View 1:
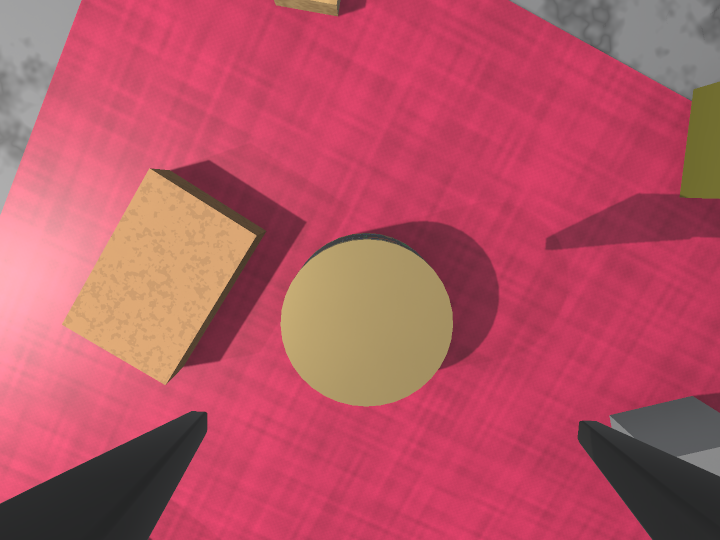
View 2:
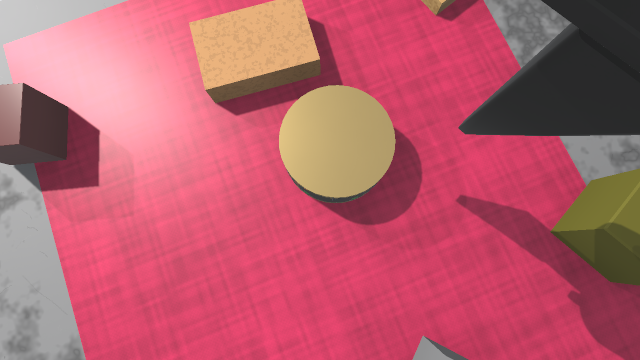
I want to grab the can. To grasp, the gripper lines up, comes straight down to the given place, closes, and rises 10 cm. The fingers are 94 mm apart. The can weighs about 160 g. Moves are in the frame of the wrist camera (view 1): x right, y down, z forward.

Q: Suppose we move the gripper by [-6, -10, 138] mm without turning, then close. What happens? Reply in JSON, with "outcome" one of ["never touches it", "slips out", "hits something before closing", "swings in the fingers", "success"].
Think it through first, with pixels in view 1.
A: Open fingertips: [276, 323] and [452, 328]
Their height above the table: 16 mm
Way in: clear.
The fingers overlap it by 19 mm from their tips.
Width at the pads: 84 mm
Once gripped, the pads press on it about 5° from head-on.
Weight: about 160 g
Center of mass: [366, 316], 6 mm horizontally from the middle of where it's gripped
The pads can hold that.
Answer: {"outcome": "success"}

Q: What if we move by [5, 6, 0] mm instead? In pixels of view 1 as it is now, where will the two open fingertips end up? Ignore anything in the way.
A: [226, 446] and [597, 455]

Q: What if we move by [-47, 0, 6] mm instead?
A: [37, 414] and [392, 422]

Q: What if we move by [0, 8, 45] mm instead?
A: [248, 402] and [520, 409]
